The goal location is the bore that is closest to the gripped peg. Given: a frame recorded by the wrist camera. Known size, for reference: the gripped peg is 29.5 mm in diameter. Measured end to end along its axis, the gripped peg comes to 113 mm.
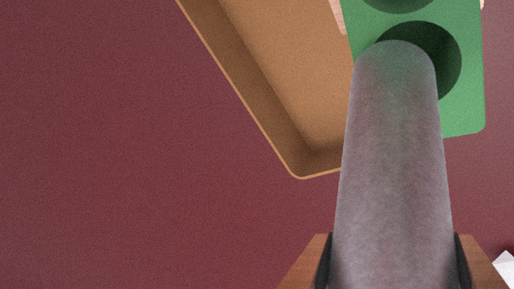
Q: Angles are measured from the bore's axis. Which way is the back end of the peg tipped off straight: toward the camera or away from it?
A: The back end is tipped away from the camera.
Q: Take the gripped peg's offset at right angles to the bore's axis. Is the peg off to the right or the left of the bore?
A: It's off to the left.
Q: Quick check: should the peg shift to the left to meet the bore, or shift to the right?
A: It should shift to the right.
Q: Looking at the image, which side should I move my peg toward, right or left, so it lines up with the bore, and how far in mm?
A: Right, 8 mm
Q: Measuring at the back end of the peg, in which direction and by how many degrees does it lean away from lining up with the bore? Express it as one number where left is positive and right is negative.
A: +4°
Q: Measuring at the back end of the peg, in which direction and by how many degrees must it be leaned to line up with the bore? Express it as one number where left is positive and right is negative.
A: -4°
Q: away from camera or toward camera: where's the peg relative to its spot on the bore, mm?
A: away from camera, 2 mm
